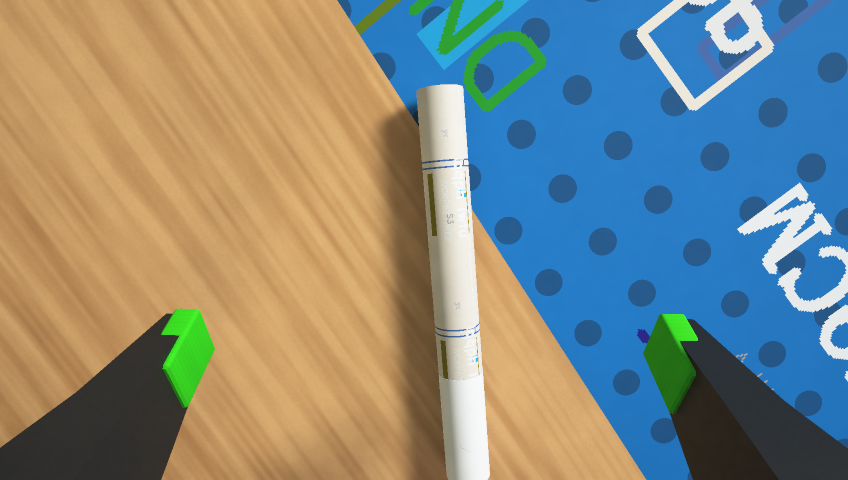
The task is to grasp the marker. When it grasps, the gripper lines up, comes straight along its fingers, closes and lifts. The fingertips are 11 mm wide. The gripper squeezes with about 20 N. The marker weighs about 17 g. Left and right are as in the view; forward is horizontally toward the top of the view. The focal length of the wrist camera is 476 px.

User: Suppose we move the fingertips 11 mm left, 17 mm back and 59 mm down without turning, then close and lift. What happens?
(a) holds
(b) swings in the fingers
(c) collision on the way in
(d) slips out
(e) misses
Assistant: a

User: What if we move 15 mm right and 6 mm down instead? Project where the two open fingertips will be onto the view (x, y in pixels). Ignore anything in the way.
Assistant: (283, 321) and (702, 326)
